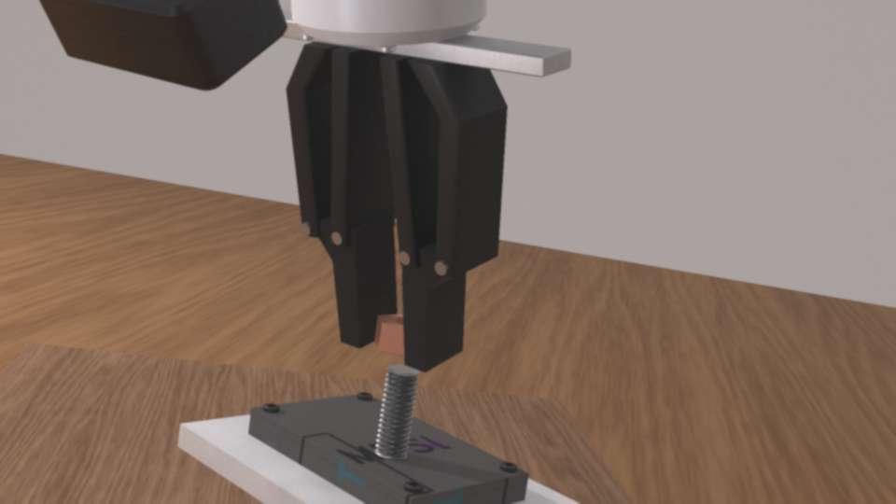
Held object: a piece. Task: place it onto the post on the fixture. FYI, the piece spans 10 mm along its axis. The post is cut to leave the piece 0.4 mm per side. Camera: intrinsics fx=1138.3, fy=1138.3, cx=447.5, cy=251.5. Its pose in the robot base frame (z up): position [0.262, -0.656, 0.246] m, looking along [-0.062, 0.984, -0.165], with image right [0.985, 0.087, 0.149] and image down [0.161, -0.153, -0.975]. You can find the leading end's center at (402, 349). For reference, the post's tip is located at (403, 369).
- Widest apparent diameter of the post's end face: 32 px
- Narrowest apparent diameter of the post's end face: 9 px
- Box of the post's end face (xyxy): [387, 364, 419, 374]
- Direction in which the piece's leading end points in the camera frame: [-0.13, 0.98, 0.16]
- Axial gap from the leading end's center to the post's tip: 8 mm
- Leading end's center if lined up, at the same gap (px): (406, 348)
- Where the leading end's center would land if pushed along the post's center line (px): (399, 369)

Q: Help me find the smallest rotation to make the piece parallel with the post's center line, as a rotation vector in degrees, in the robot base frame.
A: [0, 1, 0]

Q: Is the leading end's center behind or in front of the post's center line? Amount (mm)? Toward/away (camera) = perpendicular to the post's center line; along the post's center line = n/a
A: 2 mm in front

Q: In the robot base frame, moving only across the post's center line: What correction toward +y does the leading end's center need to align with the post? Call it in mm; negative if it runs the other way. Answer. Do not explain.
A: 2

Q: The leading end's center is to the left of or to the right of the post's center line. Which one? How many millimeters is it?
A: 1 mm left

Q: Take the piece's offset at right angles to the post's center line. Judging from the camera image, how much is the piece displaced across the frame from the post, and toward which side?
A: 1 mm toward the left
